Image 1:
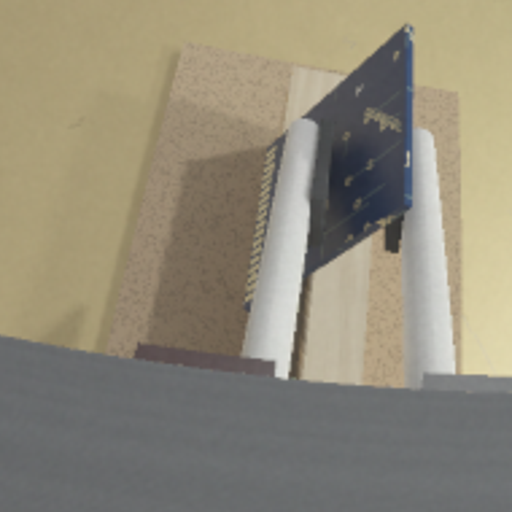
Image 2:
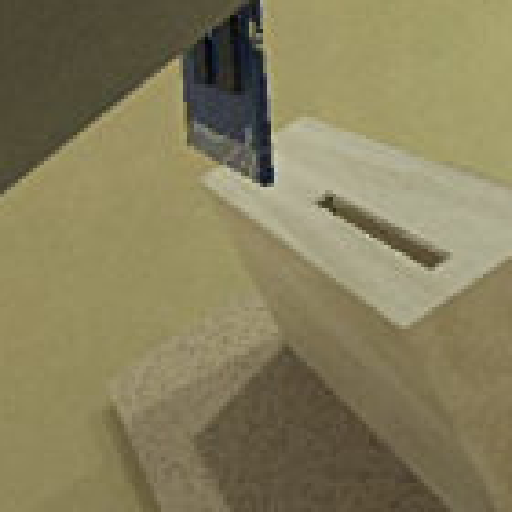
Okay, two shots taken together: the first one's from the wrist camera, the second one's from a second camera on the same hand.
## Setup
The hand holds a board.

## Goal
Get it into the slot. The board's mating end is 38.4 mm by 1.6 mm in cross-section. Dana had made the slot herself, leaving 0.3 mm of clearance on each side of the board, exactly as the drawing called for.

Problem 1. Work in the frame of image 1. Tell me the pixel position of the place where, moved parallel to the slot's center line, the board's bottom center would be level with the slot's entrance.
[249, 261]

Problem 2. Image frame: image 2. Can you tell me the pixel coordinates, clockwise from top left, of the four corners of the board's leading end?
[187, 145], [197, 144], [274, 185], [261, 186]

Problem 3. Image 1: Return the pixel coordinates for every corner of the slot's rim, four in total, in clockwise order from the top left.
[307, 214], [317, 216], [300, 378], [288, 377]

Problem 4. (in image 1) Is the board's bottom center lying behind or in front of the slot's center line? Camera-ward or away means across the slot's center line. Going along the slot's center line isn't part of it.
Behind

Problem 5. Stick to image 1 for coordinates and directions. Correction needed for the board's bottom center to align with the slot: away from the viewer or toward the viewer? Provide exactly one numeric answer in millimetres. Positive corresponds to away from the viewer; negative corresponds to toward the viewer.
-3

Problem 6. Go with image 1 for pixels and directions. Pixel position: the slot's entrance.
[303, 292]

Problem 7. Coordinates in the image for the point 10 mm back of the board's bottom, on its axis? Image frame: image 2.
[219, 84]

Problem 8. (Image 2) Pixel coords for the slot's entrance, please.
[371, 225]

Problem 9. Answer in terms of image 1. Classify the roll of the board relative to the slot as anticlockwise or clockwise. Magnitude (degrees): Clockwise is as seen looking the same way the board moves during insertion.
0 degrees

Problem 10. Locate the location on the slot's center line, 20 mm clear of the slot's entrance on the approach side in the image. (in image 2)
[300, 88]

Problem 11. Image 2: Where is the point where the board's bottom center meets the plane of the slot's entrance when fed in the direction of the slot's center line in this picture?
[280, 266]

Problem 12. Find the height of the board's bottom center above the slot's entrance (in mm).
15

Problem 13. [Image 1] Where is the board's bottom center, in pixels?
[258, 225]

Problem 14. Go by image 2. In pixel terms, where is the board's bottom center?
[225, 162]

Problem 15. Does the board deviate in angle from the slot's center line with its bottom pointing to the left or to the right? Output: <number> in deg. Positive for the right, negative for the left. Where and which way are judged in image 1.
-24

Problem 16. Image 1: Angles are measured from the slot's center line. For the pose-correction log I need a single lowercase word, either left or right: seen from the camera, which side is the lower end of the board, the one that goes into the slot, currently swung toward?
left

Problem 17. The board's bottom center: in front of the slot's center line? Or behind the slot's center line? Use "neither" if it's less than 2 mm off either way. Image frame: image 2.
Behind

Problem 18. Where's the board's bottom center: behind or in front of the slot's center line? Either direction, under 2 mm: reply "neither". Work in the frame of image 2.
Behind
